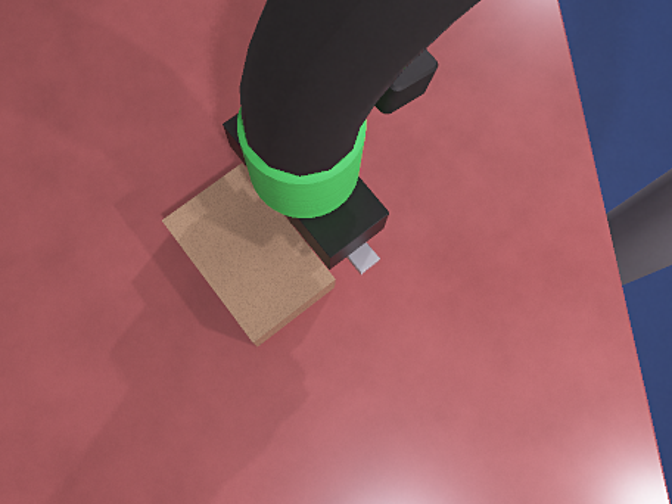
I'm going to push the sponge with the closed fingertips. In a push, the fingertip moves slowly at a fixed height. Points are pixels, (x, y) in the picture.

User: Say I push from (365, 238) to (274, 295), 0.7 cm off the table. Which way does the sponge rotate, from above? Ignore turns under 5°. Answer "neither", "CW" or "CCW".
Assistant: CW
